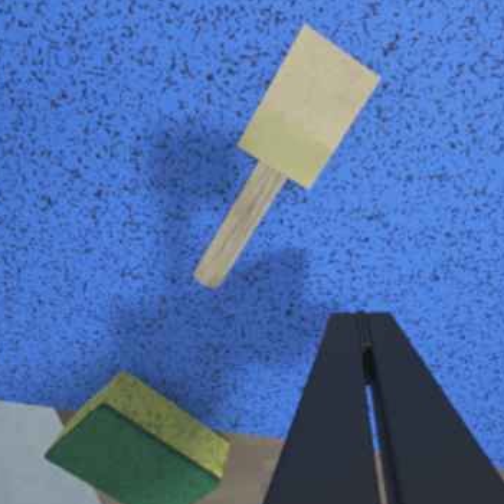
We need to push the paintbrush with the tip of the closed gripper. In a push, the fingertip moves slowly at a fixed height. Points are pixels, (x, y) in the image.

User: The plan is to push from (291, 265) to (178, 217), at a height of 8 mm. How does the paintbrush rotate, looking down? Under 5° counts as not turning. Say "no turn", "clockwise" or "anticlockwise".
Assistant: clockwise

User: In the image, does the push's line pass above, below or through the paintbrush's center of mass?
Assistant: Below it

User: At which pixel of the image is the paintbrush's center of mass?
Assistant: (280, 157)

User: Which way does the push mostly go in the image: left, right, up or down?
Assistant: left
